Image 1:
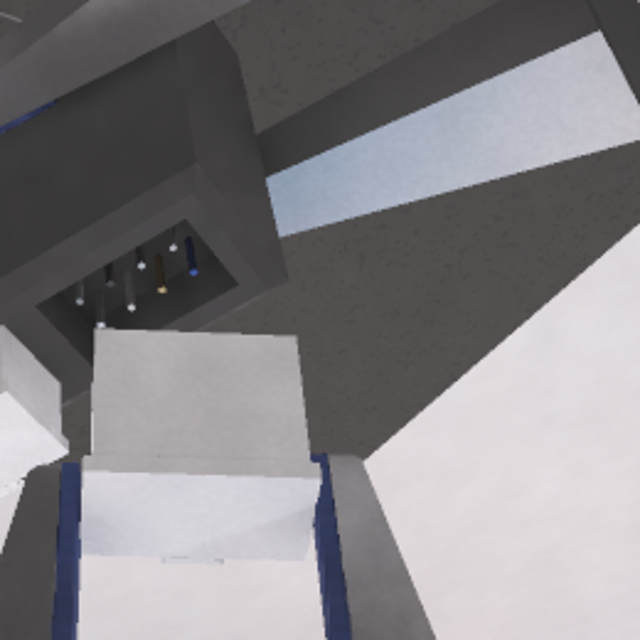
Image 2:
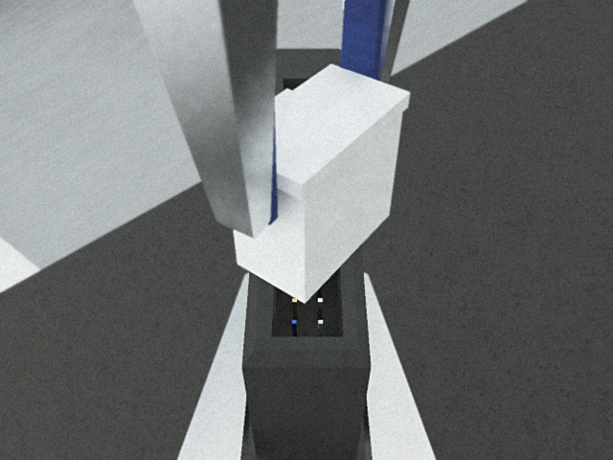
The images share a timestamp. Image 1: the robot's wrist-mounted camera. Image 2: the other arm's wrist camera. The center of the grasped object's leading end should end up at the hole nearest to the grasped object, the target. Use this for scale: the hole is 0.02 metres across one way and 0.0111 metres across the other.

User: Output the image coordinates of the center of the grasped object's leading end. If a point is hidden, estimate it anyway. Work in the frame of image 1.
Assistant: [192, 370]

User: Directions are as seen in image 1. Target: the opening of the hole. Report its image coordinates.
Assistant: [137, 295]

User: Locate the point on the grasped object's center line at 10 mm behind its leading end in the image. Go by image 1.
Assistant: [194, 441]

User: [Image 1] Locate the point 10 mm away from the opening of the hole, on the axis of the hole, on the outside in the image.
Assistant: [143, 352]

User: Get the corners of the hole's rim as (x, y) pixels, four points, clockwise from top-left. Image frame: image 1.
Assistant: [34, 305], [185, 218], [239, 284], [92, 366]

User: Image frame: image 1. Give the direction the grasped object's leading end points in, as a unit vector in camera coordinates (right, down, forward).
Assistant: [-0.03, -0.68, 0.73]

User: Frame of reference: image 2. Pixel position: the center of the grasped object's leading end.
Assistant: [316, 239]

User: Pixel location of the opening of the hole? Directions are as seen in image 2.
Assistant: [307, 284]

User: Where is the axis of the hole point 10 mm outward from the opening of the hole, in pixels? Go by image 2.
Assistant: [307, 245]

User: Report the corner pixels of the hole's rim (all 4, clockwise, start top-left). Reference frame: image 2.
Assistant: [275, 238], [338, 238], [343, 336], [271, 336]

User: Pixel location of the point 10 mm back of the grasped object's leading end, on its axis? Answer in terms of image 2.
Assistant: [317, 183]

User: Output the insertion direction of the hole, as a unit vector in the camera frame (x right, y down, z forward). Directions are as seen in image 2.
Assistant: [0.00, 0.66, 0.75]

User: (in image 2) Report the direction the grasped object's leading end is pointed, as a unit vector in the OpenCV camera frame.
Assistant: [0.00, 0.72, 0.70]

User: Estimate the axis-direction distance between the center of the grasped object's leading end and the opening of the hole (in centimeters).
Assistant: 1.8

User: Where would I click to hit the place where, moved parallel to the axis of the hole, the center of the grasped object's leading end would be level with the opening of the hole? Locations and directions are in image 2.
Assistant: [314, 315]

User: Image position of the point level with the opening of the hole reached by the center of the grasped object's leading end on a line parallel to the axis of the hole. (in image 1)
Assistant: [177, 262]

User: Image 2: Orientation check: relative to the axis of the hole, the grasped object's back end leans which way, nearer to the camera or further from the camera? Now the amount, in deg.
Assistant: 4 degrees further

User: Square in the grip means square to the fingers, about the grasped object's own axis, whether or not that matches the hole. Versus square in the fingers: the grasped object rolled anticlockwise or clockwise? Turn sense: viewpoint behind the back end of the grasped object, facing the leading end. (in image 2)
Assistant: Clockwise

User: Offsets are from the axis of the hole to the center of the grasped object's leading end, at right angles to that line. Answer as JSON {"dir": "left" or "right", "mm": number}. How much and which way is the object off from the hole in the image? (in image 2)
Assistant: {"dir": "right", "mm": 1}

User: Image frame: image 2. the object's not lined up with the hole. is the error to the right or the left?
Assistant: to the right

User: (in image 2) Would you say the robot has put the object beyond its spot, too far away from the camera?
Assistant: No

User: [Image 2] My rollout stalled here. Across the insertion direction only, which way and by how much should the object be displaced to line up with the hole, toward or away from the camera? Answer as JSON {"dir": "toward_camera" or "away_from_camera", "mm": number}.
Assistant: {"dir": "away_from_camera", "mm": 6}

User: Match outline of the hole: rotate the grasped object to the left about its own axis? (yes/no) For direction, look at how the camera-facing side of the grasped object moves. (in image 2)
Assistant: No
